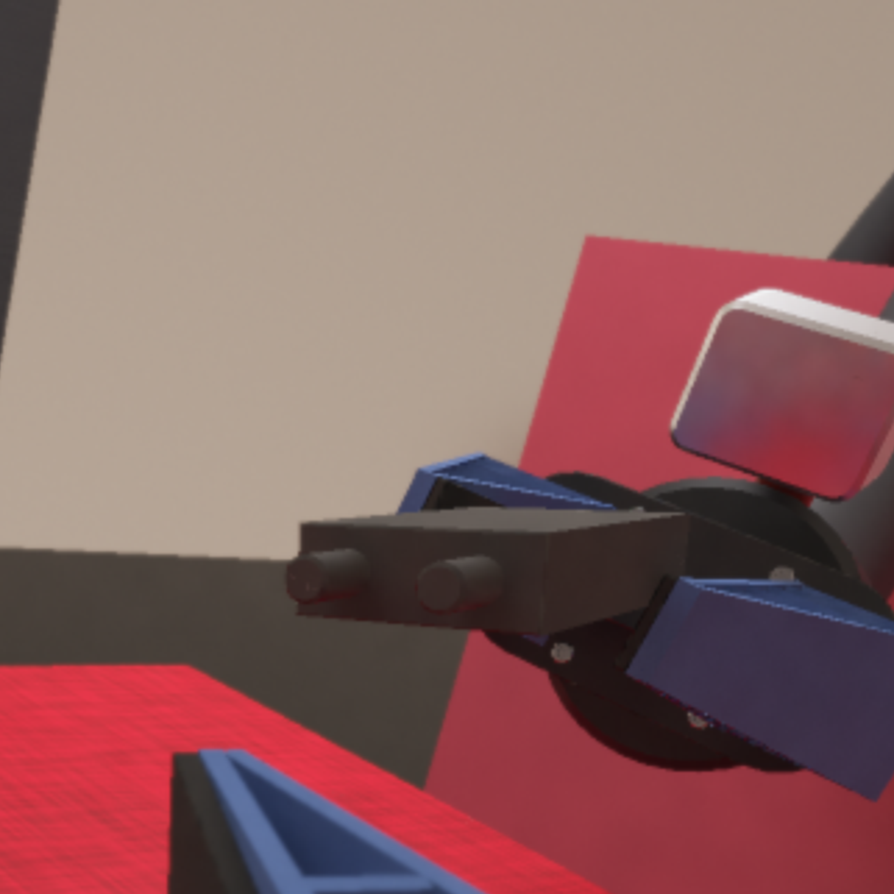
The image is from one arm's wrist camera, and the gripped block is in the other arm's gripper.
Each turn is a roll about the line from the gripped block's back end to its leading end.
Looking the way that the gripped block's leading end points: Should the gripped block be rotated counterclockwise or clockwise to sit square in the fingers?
Counterclockwise
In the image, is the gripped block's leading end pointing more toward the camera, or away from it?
Toward
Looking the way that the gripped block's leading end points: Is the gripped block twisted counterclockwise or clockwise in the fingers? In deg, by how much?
Clockwise, 21°
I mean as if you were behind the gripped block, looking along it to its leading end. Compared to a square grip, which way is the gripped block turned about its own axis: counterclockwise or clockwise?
Clockwise
